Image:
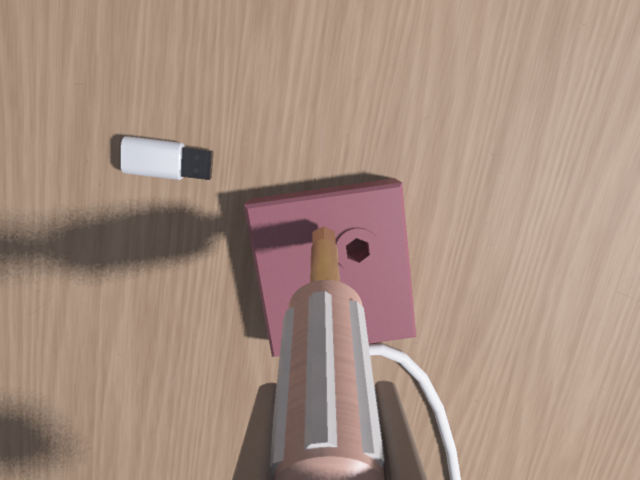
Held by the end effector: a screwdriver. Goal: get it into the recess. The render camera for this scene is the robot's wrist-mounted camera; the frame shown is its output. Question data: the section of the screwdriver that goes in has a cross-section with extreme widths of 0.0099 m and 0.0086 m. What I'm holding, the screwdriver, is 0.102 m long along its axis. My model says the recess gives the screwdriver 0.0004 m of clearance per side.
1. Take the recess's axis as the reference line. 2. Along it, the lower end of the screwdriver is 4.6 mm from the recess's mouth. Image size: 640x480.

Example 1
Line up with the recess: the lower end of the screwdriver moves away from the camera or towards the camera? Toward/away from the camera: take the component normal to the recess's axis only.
Away
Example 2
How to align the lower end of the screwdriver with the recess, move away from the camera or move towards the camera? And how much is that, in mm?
Away, 10.9 mm
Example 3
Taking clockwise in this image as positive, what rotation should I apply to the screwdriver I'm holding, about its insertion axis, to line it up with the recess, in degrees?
-6°
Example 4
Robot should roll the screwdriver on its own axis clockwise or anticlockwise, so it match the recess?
anticlockwise
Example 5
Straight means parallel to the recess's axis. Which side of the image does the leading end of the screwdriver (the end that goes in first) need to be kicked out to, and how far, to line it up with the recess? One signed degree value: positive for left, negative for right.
6°
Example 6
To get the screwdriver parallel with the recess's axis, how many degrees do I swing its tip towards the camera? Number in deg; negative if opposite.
-16
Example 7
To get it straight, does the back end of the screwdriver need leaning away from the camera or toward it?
Toward the camera
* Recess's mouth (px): (357, 250)
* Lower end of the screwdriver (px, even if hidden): (323, 236)
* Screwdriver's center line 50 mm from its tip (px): (325, 323)
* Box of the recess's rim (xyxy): [345, 238, 369, 262]
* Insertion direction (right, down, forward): [-0.03, -0.25, 0.97]
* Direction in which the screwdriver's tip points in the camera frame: [0.00, -0.52, 0.85]
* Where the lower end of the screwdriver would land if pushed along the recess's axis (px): (323, 233)
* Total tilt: 17 degrees
